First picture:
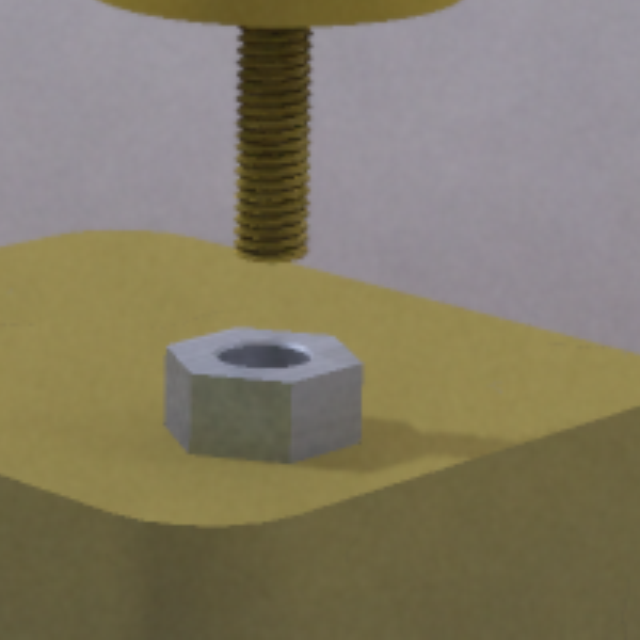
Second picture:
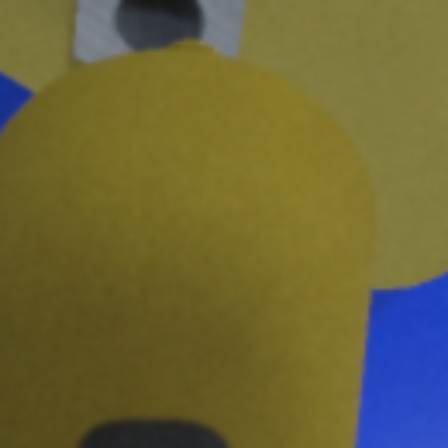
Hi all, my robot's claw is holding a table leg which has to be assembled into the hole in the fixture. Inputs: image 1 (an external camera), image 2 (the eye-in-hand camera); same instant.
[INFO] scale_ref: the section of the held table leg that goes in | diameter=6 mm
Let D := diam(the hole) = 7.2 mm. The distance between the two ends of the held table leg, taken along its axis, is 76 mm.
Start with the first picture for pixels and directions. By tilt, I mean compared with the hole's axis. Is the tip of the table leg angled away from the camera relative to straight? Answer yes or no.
yes

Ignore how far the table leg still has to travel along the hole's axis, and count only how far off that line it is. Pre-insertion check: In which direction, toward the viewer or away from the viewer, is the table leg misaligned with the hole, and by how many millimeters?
Away from the viewer, 3 mm

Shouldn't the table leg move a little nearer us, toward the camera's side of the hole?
Yes

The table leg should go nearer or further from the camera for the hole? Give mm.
Nearer, 3 mm.
